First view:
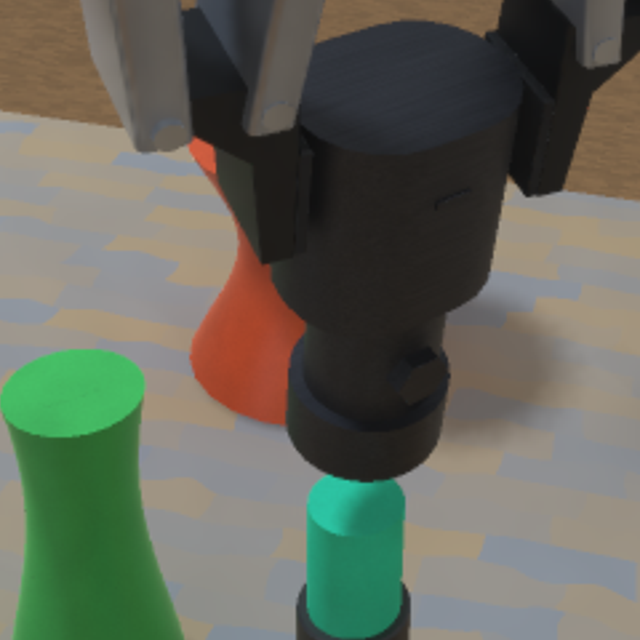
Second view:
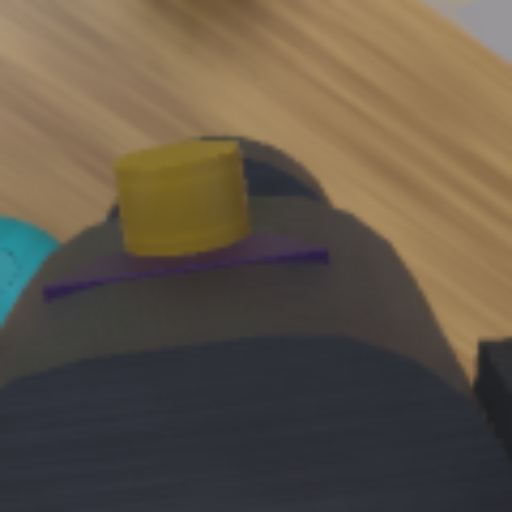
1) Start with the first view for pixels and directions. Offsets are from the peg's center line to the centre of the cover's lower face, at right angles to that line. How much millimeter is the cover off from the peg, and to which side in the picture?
1.0 mm to the right

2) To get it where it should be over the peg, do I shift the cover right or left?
left

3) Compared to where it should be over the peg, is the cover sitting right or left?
right

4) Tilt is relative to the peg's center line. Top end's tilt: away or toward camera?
toward

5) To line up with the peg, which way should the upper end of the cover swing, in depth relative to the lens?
Away from the lens

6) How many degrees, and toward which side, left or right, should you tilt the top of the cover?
3.3 degrees, left
